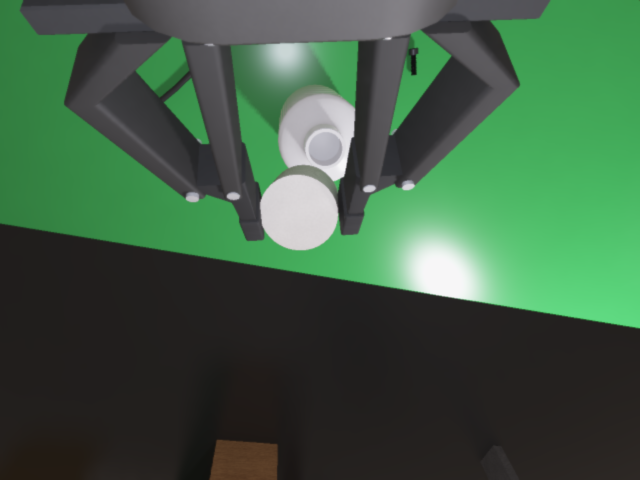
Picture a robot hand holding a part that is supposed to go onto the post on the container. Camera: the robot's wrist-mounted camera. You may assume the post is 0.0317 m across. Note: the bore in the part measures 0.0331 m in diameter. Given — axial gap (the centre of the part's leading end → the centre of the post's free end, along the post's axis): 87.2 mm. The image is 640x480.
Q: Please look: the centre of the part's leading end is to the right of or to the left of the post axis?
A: left
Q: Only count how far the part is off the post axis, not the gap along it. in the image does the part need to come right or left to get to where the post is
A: right
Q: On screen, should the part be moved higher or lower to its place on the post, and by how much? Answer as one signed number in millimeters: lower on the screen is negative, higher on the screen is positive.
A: +4.9 mm
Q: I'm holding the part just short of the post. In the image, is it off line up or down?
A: down
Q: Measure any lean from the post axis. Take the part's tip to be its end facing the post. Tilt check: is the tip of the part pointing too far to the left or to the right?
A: right
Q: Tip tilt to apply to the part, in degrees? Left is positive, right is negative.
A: +9°
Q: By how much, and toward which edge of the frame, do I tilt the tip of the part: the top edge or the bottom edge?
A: 6° toward the top edge
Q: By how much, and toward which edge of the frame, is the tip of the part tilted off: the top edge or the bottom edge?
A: 6° toward the bottom edge
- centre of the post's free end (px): [325, 149]
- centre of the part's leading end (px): [304, 198]
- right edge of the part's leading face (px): [338, 199]
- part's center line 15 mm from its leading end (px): [301, 206]
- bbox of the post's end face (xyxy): [305, 128, 345, 168]
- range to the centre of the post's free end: 27.5 cm
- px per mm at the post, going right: 1.3
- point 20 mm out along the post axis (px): [328, 156]
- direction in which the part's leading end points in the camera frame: [0.08, -0.38, 0.92]
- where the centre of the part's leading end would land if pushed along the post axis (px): [298, 156]
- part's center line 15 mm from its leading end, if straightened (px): [305, 210]
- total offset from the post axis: 2.09 cm
